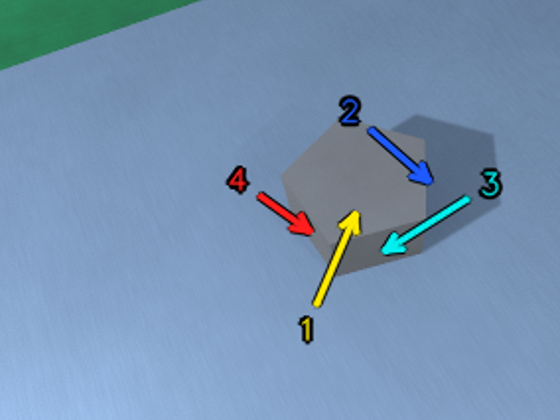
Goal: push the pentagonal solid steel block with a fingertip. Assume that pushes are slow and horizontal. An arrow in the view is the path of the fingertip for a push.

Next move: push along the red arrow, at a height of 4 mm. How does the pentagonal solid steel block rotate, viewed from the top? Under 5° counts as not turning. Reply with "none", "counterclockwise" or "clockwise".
counterclockwise
